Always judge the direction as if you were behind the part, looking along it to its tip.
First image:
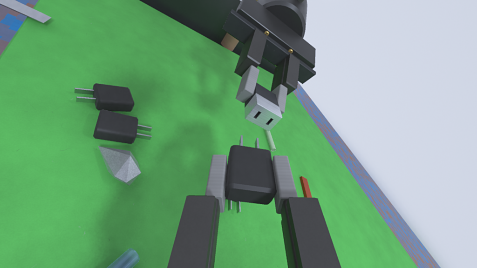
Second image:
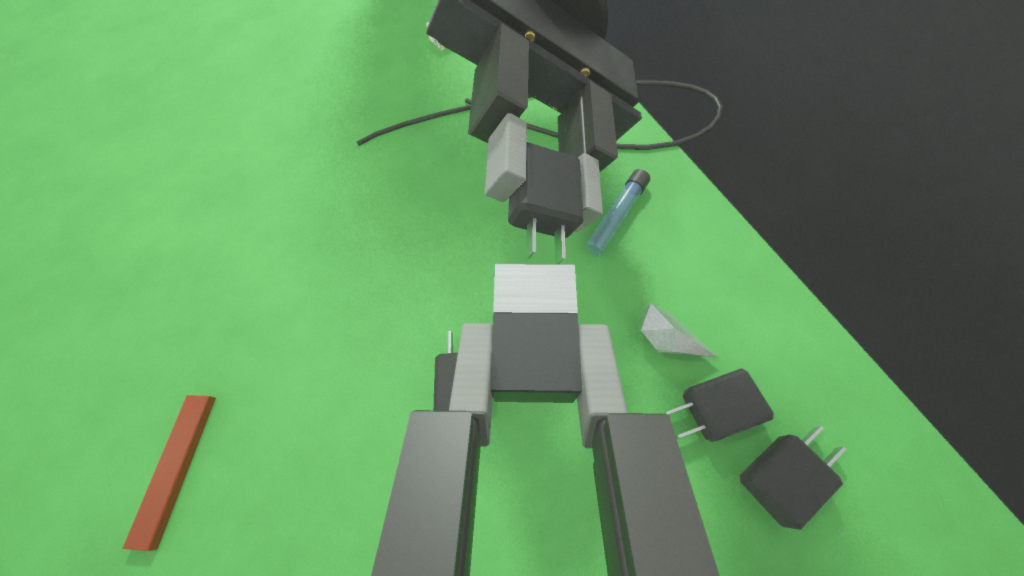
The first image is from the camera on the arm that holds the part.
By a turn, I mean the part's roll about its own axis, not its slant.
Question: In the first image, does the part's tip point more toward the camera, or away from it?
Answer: away

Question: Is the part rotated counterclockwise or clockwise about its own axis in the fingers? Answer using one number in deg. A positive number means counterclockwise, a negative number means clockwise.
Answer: -11
